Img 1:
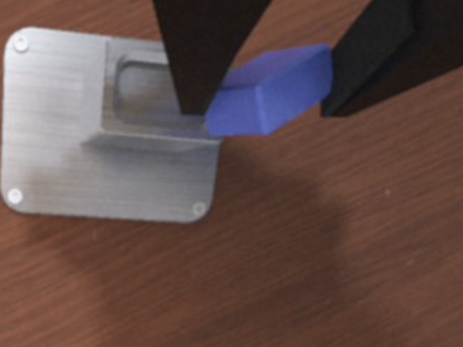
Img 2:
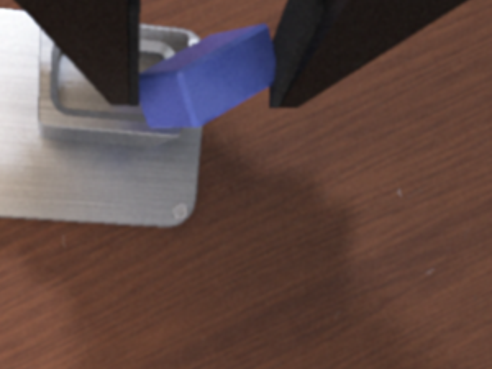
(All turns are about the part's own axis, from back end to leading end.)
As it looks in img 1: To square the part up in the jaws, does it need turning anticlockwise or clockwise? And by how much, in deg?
25° clockwise

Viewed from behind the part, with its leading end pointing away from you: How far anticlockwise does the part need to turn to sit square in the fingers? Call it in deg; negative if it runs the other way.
-25
